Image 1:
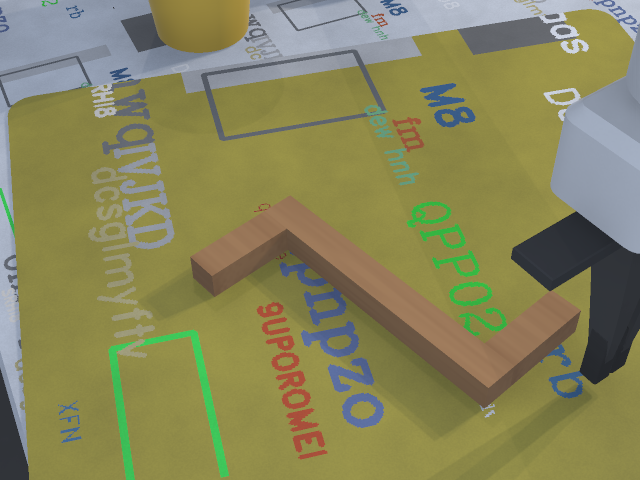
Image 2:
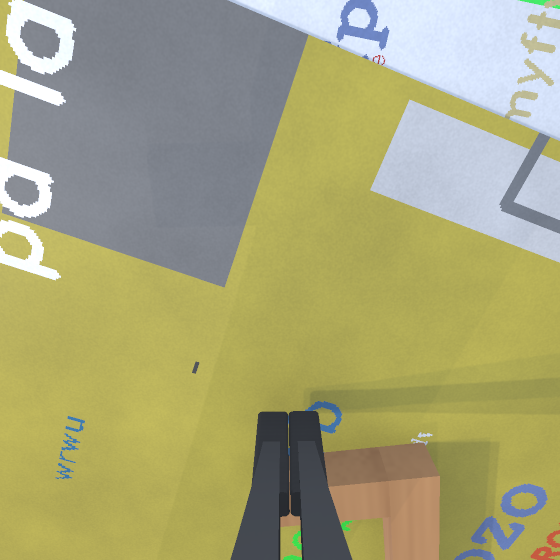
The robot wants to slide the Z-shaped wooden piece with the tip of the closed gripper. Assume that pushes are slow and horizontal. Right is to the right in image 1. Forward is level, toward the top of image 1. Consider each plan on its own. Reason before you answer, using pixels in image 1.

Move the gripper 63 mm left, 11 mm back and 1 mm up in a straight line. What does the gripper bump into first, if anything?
Path of the gripper's tip: (602, 367) to (453, 388)
Height above the table: 9 mm to 10 mm
After 33 mm, a finger hits the Z-shaped wooden piece at (505, 373).
Answer: The Z-shaped wooden piece

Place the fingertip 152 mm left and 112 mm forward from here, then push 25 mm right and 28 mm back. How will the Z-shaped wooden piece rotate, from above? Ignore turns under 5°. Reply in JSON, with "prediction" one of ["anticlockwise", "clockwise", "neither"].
Center of mass: (379, 293)
Path: (248, 186) to (298, 225)
The line of the push goes through the center of mass.
That leaves almost no lever to turn it.
Answer: {"prediction": "neither"}

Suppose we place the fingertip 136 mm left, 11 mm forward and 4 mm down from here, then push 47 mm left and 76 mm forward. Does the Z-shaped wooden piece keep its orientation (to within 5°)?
Center of mass: (379, 293)
Path: (275, 355) to (183, 230)
Looking along the push, its line passes 56 mm left of the center of mass.
Pushing on the left turns it clockwise.
Answer: No.

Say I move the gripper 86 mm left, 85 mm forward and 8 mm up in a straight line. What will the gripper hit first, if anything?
Path of the gripper's tip: (602, 367) to (384, 212)
Height above the table: 9 mm to 17 mm
After 18 mm, a finger hits the Z-shaped wooden piece at (546, 339).
Answer: The Z-shaped wooden piece

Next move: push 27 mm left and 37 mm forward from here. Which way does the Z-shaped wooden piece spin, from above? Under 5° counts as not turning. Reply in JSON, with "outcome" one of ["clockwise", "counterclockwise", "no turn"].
Center of mass: (379, 293)
Path: (602, 367) to (524, 300)
Looking along the push, its line passes 48 mm right of the center of mass.
Pushing on the right turns it counterclockwise.
Answer: {"outcome": "counterclockwise"}

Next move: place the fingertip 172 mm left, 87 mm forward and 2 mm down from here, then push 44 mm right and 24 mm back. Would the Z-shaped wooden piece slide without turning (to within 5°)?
Center of mass: (379, 293)
Path: (205, 225) to (296, 261)
Looking along the push, its line passes 1 mm right of the center of mass.
That leaves almost no lever to turn it.
Answer: Yes
